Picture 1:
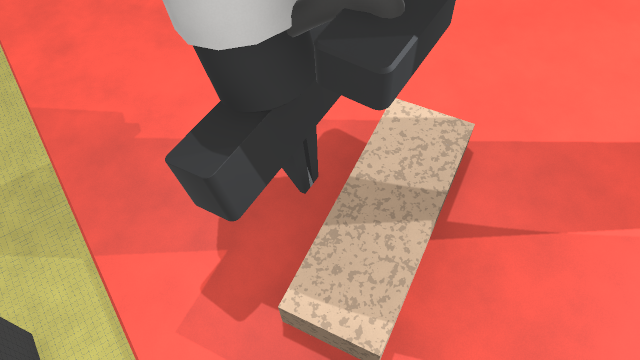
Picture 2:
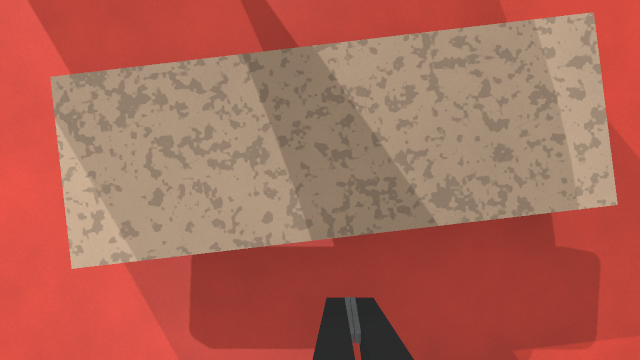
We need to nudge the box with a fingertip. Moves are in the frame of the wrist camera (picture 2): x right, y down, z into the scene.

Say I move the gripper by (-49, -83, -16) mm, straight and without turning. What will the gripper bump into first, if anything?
The box
